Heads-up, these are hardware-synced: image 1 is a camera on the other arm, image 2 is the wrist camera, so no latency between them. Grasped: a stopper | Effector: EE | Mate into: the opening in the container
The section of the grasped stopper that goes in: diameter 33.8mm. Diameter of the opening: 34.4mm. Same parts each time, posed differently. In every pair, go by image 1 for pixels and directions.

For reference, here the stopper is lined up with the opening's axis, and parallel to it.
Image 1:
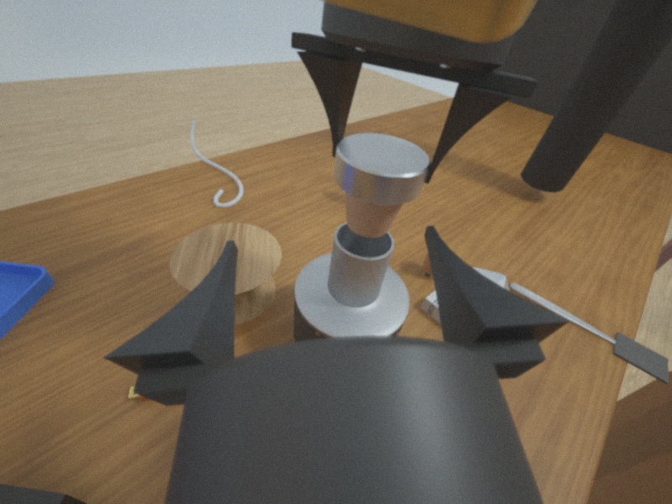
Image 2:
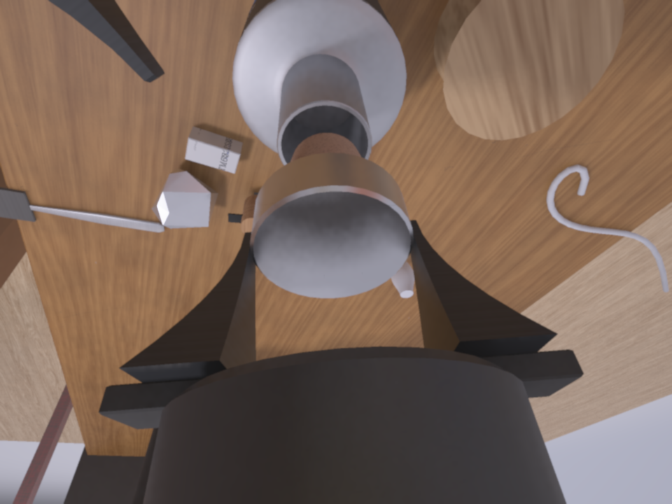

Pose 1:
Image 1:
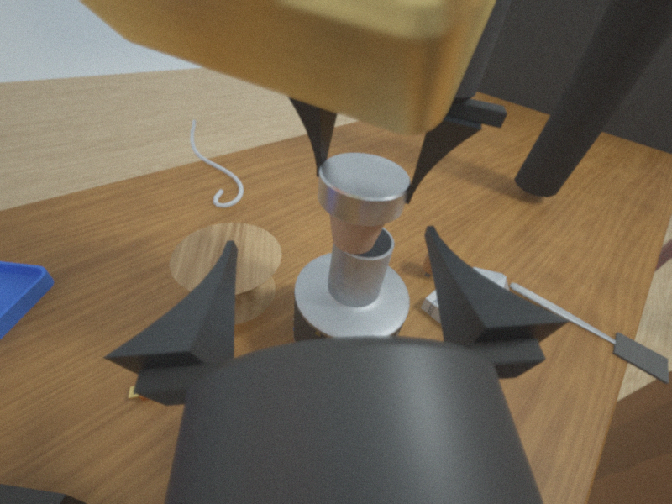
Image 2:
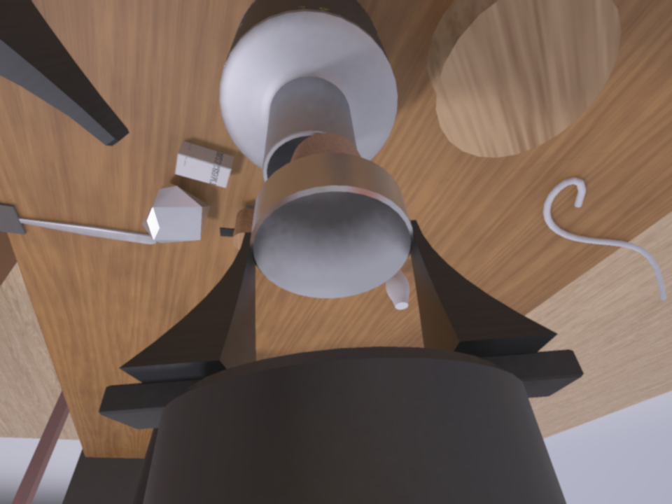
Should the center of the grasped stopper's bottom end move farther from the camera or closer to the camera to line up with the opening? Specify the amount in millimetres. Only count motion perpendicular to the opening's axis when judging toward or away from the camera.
4.0 mm farther

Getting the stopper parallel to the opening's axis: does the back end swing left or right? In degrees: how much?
0°

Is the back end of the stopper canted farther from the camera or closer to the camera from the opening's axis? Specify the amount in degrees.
1° closer

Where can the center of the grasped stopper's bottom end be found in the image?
[352, 239]

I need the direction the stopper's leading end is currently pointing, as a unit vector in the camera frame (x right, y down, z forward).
[-0.11, 0.73, 0.68]

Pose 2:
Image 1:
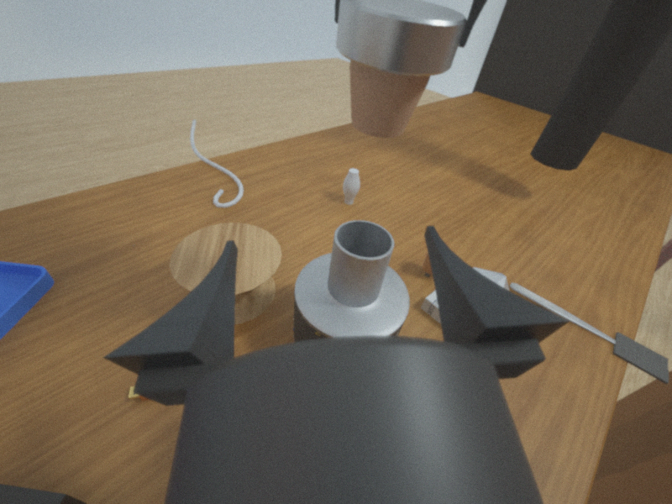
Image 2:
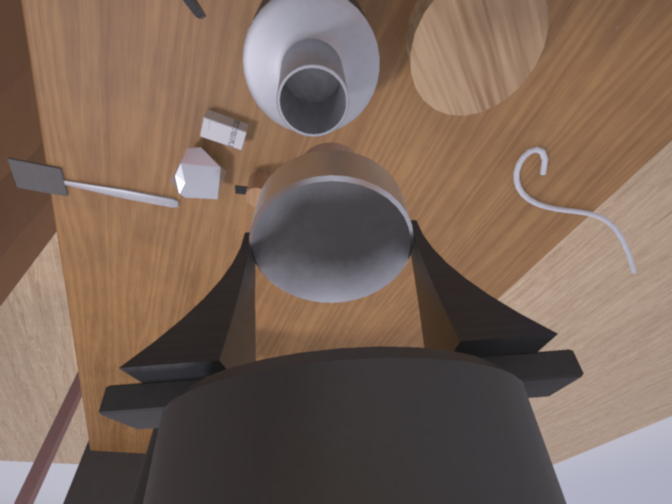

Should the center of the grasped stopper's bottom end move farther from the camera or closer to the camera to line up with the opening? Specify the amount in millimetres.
1.0 mm closer

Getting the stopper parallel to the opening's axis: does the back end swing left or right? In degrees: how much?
1° left

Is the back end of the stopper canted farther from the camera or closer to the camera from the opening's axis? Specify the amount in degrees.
4° closer

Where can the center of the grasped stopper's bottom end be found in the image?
[377, 125]

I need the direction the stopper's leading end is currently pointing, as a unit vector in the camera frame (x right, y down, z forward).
[-0.12, 0.68, 0.72]

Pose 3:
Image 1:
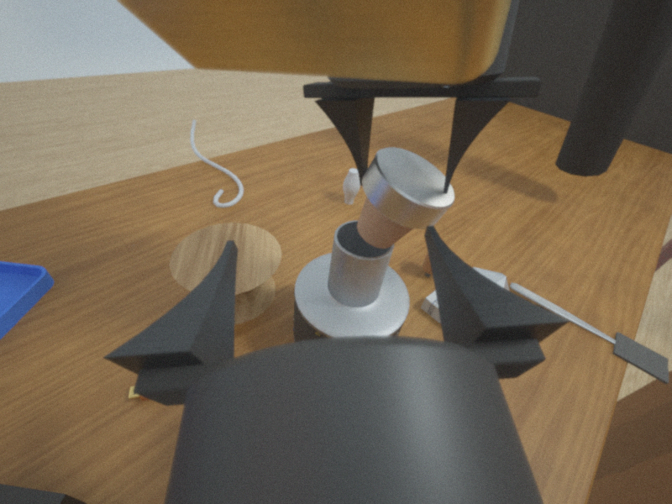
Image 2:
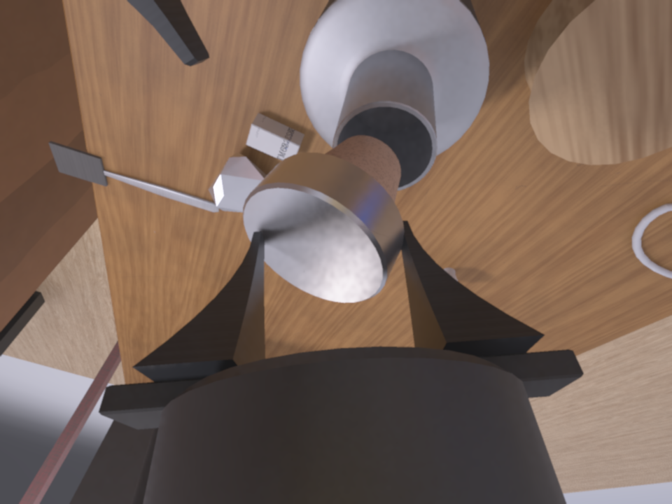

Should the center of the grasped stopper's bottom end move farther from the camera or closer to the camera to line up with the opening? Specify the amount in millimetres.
3.3 mm closer

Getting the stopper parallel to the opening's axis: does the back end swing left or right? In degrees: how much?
17° left

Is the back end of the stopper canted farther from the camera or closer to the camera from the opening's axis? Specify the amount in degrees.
2° closer

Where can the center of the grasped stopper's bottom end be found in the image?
[375, 232]

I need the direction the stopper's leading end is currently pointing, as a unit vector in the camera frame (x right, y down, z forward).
[-0.38, 0.61, 0.70]
